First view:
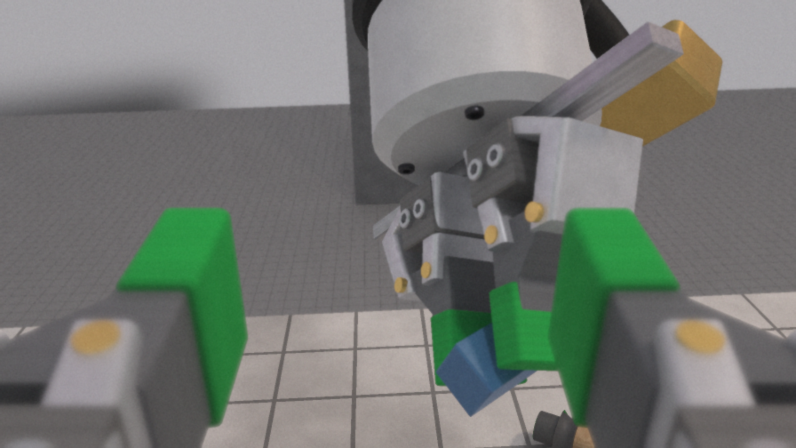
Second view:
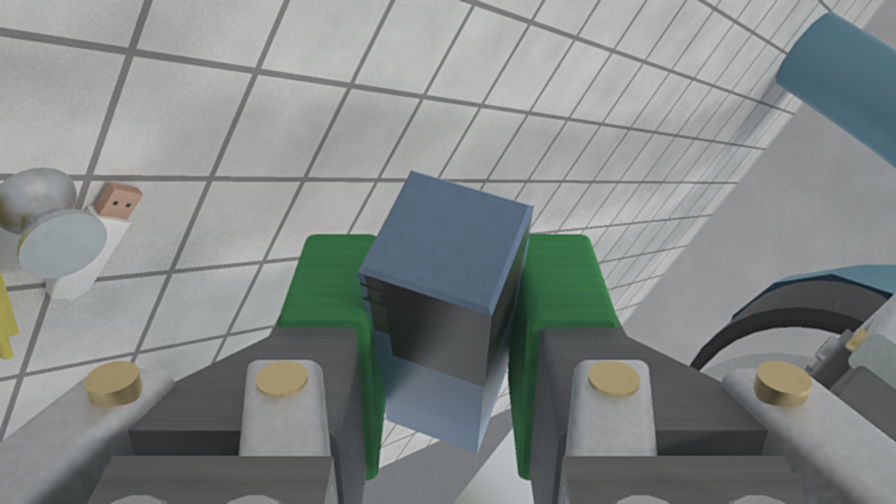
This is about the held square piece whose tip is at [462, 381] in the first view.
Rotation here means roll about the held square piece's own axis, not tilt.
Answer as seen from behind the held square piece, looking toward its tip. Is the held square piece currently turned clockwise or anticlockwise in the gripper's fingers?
clockwise
